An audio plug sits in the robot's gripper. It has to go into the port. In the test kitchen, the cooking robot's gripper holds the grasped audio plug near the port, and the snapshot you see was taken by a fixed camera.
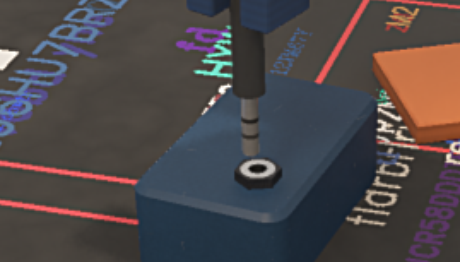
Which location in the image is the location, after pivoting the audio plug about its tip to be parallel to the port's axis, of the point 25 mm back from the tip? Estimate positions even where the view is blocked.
(247, 40)
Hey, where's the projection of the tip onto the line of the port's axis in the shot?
(256, 135)
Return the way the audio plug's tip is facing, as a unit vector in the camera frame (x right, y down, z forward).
[0.01, 0.80, 0.60]
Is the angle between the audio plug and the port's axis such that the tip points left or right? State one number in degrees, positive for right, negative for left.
0.0
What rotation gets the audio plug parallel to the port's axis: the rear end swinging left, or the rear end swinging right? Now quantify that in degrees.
0.0°
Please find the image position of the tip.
(251, 153)
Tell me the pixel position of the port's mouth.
(257, 168)
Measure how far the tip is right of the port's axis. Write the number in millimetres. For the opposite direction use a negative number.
-1.3
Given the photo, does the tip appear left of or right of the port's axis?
left
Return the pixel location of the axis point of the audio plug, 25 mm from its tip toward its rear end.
(247, 40)
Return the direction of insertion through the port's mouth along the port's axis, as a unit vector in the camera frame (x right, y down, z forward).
[0.01, 0.80, 0.60]
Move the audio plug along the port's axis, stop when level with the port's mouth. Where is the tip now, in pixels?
(252, 186)
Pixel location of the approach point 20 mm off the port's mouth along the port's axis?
(255, 82)
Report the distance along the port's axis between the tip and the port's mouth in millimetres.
7.8 mm
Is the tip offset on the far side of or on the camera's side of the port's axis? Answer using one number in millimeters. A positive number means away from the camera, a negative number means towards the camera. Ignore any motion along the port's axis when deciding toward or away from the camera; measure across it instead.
-7.2
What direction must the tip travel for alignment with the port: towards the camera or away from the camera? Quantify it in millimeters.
away, 7.2 mm
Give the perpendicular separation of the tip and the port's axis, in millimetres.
7.3 mm
